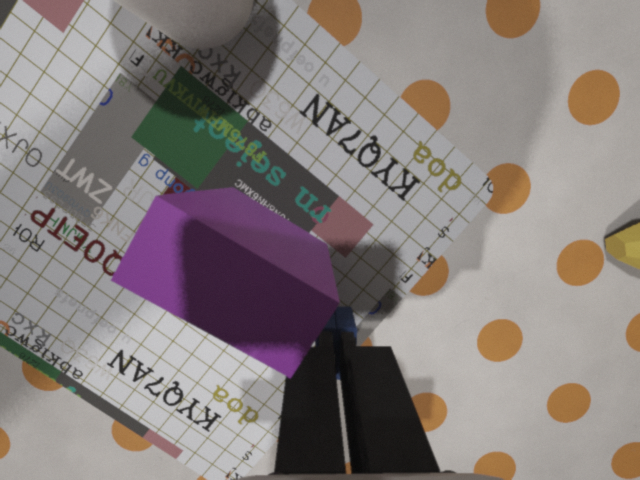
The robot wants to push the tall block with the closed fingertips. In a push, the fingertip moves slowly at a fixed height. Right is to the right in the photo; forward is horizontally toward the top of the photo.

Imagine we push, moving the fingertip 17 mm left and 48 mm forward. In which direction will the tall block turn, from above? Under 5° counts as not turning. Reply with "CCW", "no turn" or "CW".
CCW

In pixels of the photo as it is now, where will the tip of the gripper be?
(295, 231)

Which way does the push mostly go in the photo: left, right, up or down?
up

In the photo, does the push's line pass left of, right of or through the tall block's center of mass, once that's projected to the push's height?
Right of it

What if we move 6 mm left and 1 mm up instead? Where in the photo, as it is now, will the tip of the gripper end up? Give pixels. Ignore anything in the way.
(320, 331)
